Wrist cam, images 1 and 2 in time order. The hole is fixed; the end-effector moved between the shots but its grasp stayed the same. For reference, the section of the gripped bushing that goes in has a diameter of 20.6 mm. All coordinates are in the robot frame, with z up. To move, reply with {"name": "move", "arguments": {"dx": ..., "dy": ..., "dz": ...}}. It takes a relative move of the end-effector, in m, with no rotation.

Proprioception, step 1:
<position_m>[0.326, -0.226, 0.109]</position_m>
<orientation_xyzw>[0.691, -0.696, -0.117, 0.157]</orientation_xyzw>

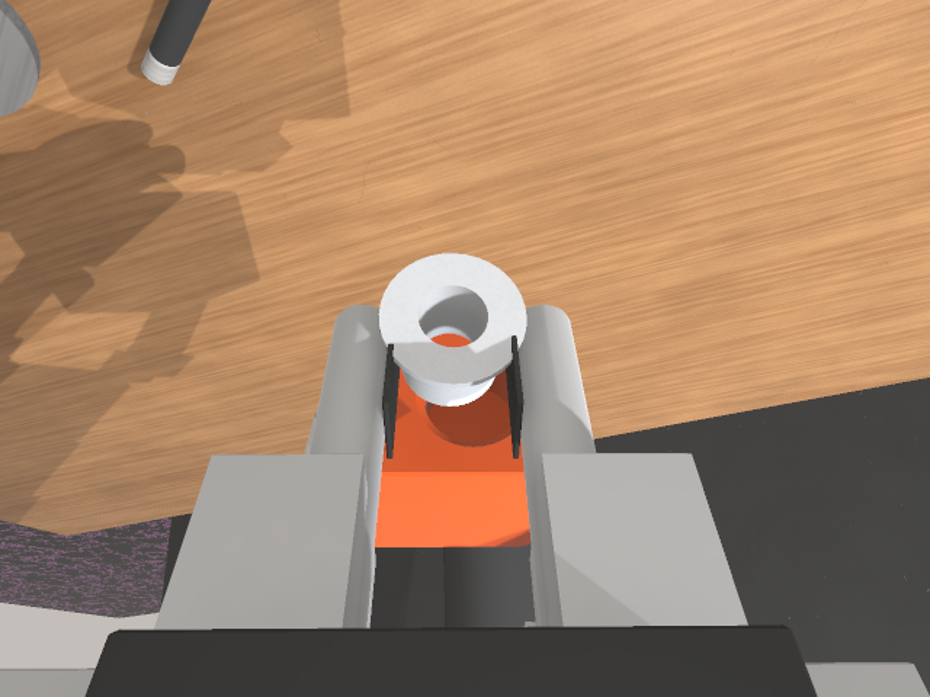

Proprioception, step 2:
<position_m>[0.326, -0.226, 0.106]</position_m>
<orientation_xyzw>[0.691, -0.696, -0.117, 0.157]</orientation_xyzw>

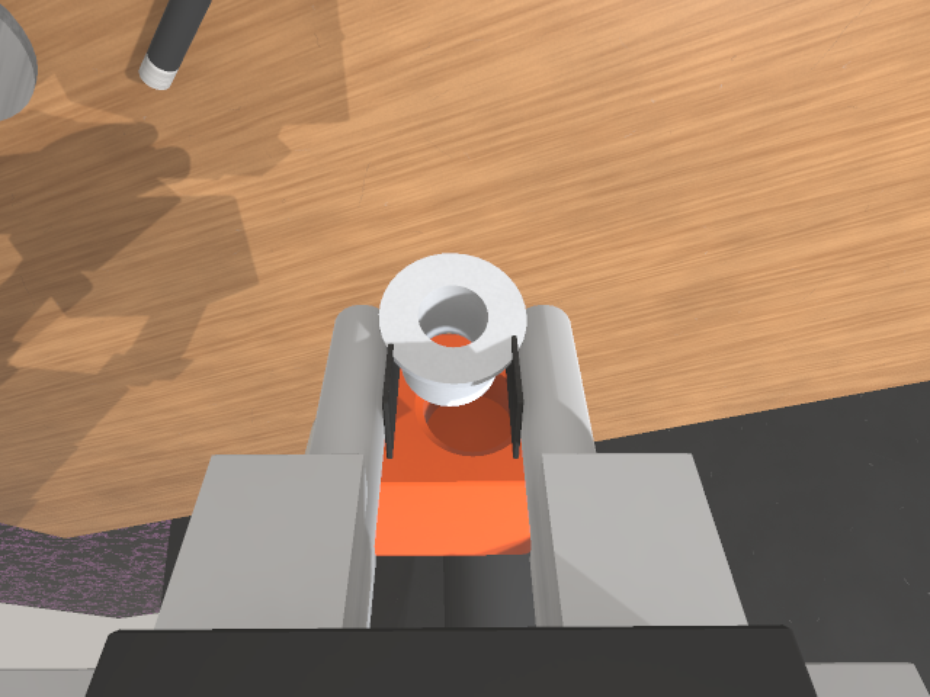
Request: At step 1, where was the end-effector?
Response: [0.326, -0.226, 0.109]
